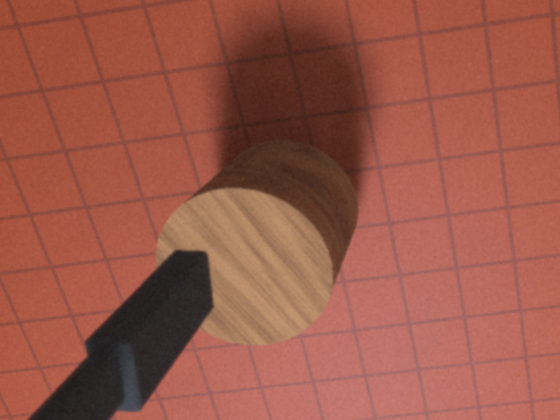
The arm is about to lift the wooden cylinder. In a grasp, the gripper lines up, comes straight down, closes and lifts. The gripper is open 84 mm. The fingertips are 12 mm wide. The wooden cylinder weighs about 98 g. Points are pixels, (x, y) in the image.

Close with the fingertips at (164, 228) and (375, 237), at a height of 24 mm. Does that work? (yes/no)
yes
